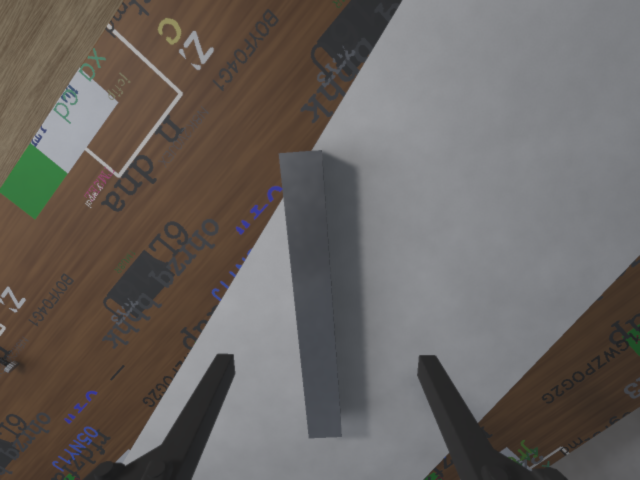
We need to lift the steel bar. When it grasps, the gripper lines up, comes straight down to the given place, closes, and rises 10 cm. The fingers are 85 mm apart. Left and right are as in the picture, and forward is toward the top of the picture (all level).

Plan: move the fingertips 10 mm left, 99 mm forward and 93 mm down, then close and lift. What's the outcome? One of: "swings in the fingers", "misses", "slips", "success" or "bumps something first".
swings in the fingers

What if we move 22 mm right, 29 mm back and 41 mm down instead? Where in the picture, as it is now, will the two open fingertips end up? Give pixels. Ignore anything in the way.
[292, 361] and [430, 362]

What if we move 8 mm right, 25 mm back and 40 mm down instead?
[268, 358] and [408, 359]
